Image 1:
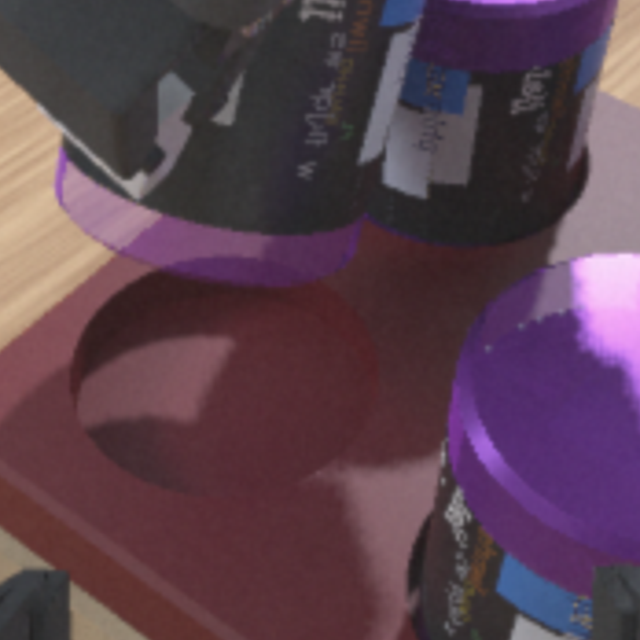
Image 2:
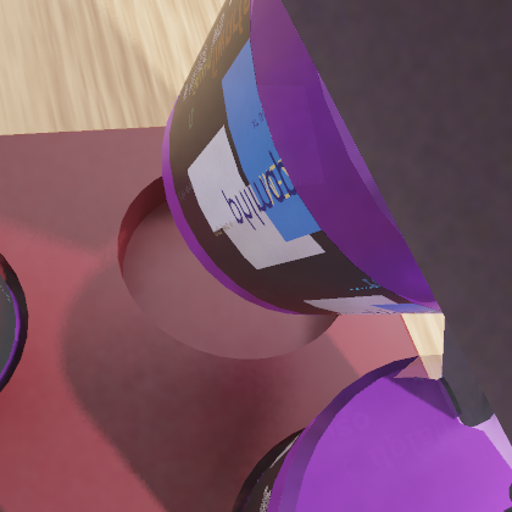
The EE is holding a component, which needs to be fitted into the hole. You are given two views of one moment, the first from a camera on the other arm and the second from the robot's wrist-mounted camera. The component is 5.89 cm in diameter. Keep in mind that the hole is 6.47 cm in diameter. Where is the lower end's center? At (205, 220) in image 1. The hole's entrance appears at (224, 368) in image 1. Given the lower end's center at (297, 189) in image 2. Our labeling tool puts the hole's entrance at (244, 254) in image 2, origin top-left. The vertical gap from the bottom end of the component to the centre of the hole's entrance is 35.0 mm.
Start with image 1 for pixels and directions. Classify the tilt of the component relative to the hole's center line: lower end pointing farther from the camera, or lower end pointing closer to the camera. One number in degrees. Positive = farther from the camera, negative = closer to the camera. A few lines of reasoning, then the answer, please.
If it were straight, the component would be seen about 45° from end-on
It's seen about 67° from end-on
Its tail end leans 67 - 45 = 22° farther from the camera, so its lower end points closer to the camera
So: -22

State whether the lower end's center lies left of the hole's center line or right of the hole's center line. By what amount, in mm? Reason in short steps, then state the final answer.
Lower end at (205, 220), hole at (224, 368)
Gap along the axis ≈ 35.0 mm
Pushed straight in, it lands at (211, 337)
Its miss has a component of 11.9 px left
Scale that way ≈ 4.74 px/mm
Offset = 11.9 / 4.74 = 2.5 mm
So: Left, 2.5 mm

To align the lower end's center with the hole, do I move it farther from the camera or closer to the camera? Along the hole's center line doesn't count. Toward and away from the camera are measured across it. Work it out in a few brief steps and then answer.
Image 1: lower end at (205, 220), hole at (224, 368)
Image 2: lower end at (297, 189), hole at (244, 254)
Let g be the gap along the axis, d the offset away from image 1's camera, and s the offset to the right in image 1
s ≈ -2.5 mm
In image 1 it looks 28.6 mm out along the axis: 0.63 g + 0.78 d + 0.01 s = 28.6
In image 2 it looks 17.7 mm out along the axis: 0.52 g - 0.29 d - 0.8 s = 17.7
Solving: g = 34.9 mm, d = 8.5 mm
So: Closer

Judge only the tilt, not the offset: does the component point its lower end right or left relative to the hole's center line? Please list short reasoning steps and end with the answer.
Lower end at (205, 220)
20 mm back along its center line: (226, 123)
If it were straight, that would be at (201, 142)
The difference has a component of 26.5 px right
At about 5.45 px/mm, that's 26.5 / 5.45 = 4.9 mm
Its tail end leans asin(4.9 / 20) = 14° that way, so its lower end points left
So: Left
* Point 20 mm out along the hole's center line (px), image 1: (222, 304)
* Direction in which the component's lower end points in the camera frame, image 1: [-0.22, 0.85, 0.47]
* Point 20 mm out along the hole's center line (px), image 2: (251, 214)
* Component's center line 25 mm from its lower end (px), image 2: (346, 162)
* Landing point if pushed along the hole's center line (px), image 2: (275, 263)
